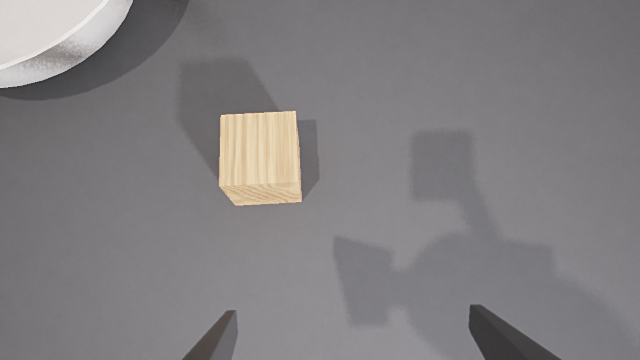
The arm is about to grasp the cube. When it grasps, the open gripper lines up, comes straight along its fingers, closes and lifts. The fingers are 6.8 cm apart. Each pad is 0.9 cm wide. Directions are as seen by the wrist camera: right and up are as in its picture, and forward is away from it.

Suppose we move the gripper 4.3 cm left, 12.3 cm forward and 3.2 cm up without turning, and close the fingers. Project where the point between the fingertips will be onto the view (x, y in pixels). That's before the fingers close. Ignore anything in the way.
[266, 194]

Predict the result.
It's held firmly, and lifts cleanly.

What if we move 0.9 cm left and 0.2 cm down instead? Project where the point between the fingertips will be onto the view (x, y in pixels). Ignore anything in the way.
[322, 326]

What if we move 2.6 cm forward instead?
[347, 292]
